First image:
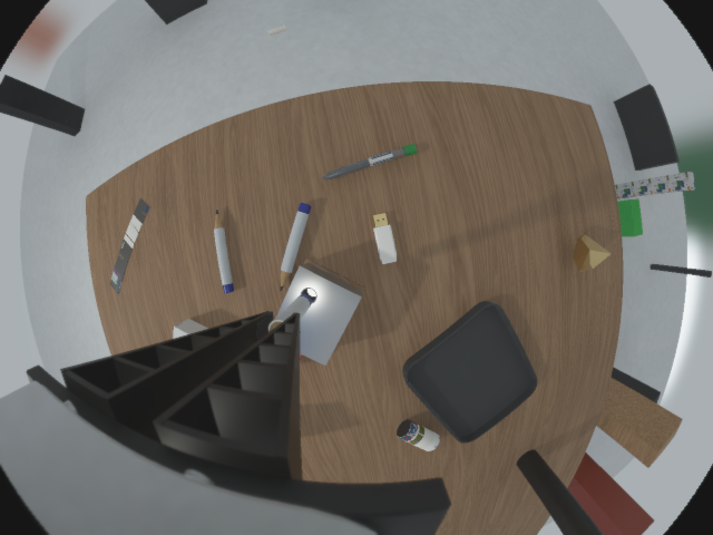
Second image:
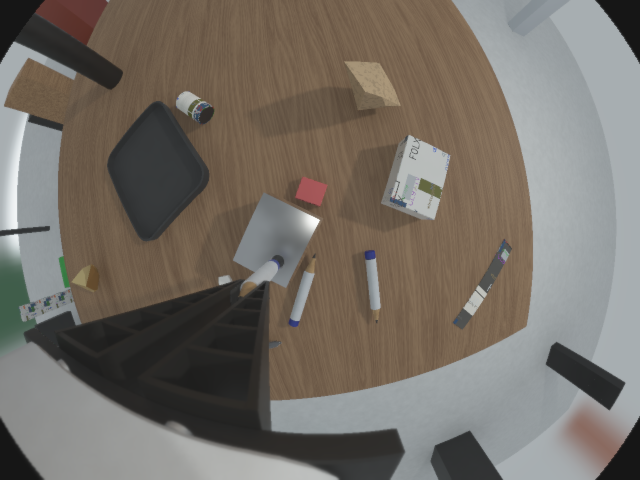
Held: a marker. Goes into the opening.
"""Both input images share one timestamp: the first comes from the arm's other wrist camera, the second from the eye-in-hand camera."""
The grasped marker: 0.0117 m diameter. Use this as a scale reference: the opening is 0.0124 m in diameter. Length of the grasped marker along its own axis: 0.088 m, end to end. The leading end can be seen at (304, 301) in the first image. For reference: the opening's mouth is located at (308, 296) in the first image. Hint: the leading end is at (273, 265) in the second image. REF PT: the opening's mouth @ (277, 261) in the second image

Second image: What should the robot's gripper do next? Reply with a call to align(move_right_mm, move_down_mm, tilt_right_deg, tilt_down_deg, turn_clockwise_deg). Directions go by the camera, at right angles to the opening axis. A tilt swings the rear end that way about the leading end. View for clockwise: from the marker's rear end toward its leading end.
align(0.3, 0.2, 0, 0, 0)
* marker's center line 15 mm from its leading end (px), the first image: (300, 306)
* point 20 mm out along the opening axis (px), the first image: (303, 301)
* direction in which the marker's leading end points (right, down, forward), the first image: [-0.01, -0.09, 1.00]
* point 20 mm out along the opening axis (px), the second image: (273, 266)
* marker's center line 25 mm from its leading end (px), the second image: (266, 272)
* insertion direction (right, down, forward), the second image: [-0.01, -0.09, 1.00]
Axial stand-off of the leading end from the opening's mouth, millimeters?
Hard to tell from this far: probably 3 to 26 mm. A closer look would help.
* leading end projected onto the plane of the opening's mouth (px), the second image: (277, 261)
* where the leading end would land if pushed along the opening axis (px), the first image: (308, 296)
